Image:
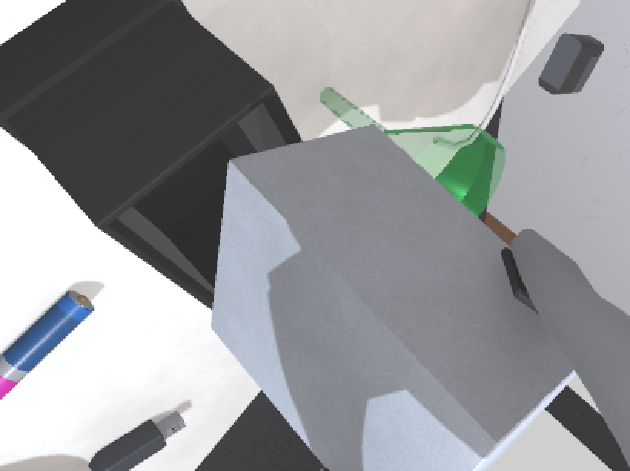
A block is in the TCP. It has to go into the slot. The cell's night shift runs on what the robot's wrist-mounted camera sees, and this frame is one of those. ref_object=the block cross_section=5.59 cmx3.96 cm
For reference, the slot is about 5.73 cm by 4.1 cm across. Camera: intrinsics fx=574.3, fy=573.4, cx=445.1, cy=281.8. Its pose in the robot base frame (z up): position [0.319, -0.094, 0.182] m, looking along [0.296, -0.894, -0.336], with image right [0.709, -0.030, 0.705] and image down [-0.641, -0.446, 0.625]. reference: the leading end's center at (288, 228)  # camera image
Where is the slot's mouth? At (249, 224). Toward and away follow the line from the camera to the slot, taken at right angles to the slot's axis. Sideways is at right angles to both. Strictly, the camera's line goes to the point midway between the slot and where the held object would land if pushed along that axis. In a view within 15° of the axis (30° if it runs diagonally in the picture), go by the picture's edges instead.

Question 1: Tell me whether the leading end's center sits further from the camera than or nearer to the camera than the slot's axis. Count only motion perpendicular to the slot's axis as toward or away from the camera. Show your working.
Leading end at (288, 228), slot at (249, 224)
Gap along the axis ≈ 12.7 mm
Pushed straight in, it lands at (258, 199)
Its miss has a component of 12.4 px nearer to the camera
Scale that way ≈ 2.41 px/mm
Offset = 12.4 / 2.41 = 5.1 mm
Answer: Nearer
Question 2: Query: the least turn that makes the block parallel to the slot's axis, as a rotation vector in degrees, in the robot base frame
[-3, 2, 0]
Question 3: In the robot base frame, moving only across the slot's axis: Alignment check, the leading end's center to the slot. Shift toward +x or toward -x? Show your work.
Move toward the bottom of the picture ≈ 6.3 mm, along [-0.99, -0.16, 0.00]
Move further from the camera ≈ 5.2 mm, along [0.16, -0.99, 0.00]
x: 6.3 × -0.99 + 5.2 × 0.16 = -5.4 mm
Answer: -x
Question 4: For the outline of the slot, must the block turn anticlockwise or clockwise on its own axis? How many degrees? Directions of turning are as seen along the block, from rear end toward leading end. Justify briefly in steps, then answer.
Across its leading end, its midline runs from (217, 254) to (347, 206)
Matched to the slot, that would run from (225, 279) to (347, 180)
So it's rolled about 33° clockwise
Answer: Anticlockwise, 33°
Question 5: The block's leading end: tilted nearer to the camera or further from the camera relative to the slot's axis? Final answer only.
Nearer
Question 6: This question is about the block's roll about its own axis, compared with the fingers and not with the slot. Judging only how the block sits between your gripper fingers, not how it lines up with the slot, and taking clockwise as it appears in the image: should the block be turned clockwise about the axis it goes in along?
Yes
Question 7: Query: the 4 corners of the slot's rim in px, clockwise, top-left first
(121, 223), (267, 106), (335, 225), (236, 313)
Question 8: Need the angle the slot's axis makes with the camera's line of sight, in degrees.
53°
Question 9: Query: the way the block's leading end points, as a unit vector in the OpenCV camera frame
[-0.68, -0.67, 0.29]
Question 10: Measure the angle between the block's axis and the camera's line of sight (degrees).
59°
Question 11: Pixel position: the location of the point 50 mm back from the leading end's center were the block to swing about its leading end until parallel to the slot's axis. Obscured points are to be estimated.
(424, 360)
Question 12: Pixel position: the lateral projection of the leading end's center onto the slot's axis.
(278, 253)
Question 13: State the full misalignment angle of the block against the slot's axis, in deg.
4°
